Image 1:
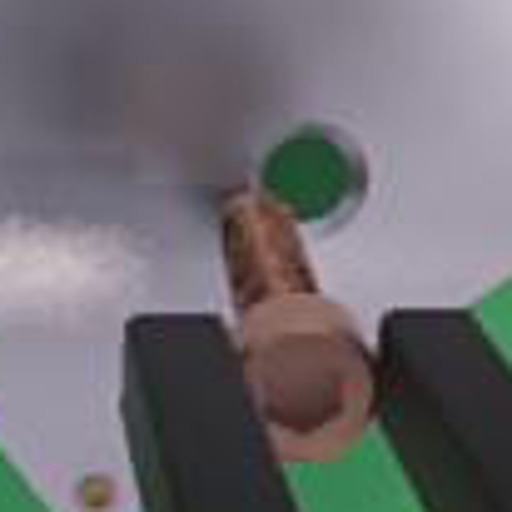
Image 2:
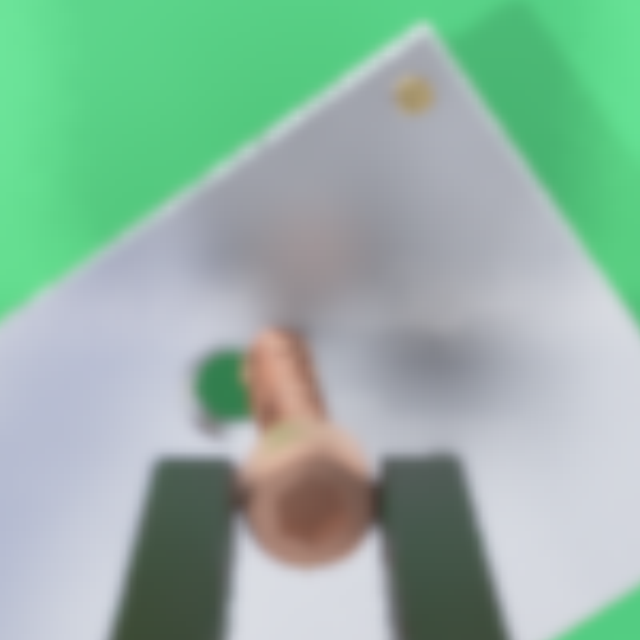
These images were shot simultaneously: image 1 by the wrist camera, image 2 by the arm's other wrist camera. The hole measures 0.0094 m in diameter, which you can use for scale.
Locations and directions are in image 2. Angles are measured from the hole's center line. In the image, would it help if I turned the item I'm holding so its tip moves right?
Yes
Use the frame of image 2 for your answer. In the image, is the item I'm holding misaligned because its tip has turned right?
No
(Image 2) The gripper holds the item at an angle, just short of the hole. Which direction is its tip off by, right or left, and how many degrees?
Left, 5 degrees
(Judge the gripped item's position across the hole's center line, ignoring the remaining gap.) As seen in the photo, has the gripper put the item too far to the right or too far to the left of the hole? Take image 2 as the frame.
It has put it too far to the right.
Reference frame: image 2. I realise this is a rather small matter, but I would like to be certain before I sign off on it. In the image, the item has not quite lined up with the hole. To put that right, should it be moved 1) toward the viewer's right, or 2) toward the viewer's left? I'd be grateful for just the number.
2
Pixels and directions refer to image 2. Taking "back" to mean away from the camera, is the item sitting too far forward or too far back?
too far forward
